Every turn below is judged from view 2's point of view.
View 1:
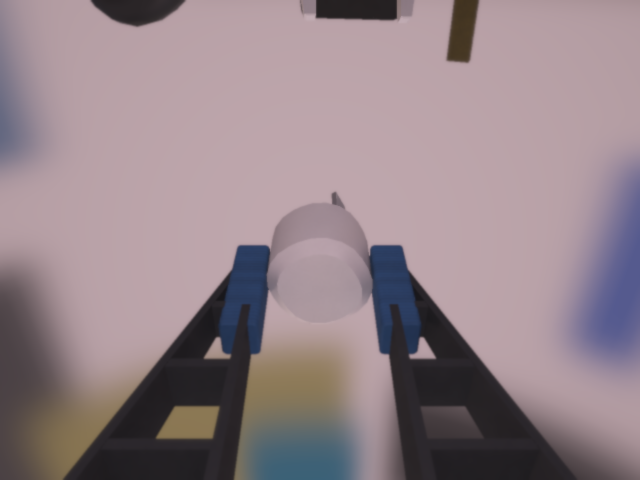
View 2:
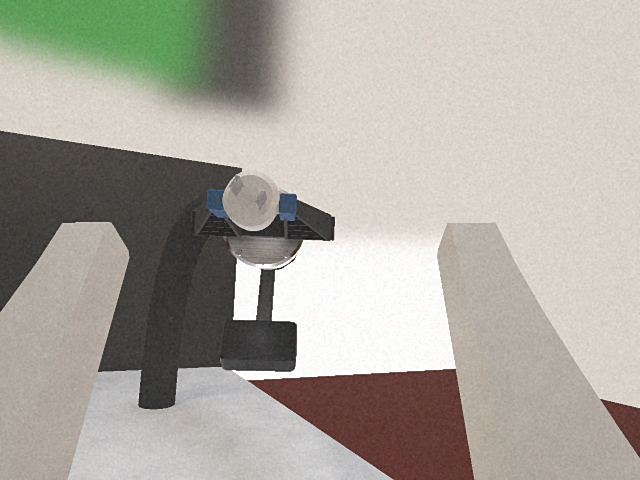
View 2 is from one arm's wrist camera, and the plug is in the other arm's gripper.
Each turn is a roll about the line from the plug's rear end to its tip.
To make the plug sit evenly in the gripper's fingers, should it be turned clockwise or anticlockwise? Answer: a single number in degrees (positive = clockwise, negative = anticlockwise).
-28
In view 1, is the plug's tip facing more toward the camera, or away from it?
away
